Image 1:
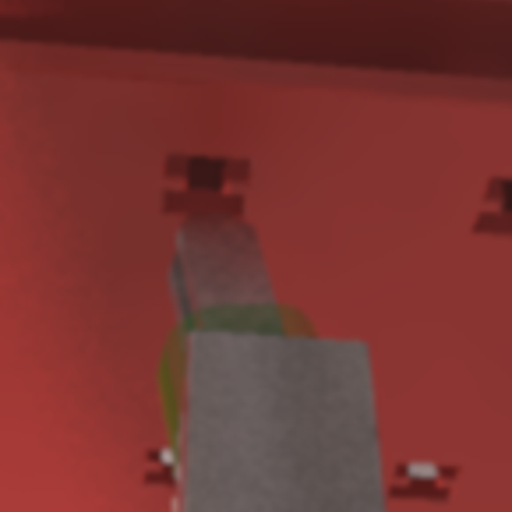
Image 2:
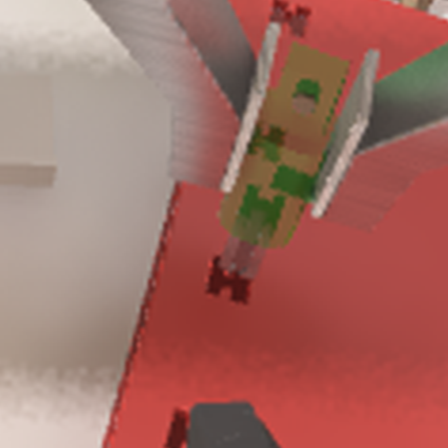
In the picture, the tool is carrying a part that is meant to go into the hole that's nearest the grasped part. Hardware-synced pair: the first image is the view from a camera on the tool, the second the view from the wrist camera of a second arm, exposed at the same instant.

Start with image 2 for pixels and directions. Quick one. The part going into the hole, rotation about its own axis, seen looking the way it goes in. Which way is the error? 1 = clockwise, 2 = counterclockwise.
1

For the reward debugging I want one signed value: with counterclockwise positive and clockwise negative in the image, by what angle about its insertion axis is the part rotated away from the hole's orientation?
-6°

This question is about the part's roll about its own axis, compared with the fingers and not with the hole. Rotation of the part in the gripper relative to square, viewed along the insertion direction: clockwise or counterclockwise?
Clockwise

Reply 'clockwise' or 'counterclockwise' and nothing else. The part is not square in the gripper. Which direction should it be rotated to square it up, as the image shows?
counterclockwise

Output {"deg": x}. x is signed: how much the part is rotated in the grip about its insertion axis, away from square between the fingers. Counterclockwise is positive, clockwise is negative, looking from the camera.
{"deg": -6}

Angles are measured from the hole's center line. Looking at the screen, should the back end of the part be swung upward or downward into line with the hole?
downward
